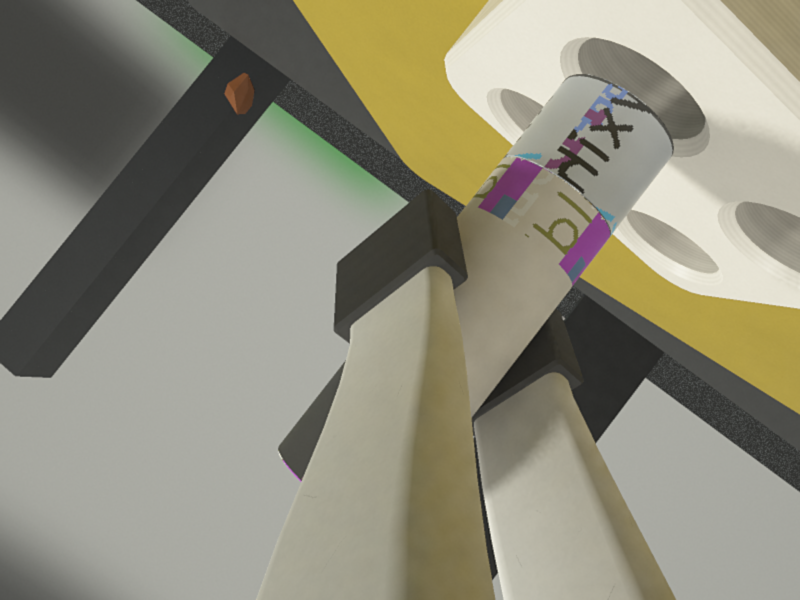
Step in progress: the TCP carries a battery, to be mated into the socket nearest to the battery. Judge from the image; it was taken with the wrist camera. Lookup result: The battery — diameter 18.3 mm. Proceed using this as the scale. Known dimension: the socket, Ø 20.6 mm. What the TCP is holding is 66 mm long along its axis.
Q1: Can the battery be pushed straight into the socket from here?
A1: Yes. It's lined up and straight, so guide it straight in.
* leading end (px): x=617, y=117
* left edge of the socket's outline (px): x=572, y=57
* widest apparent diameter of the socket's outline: 148 px
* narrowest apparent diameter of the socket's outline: 67 px
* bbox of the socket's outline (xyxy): [570, 47, 697, 148]
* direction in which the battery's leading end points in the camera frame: [0.61, -0.79, 0.05]
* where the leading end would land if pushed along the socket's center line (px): x=631, y=100
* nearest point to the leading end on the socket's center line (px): x=617, y=117
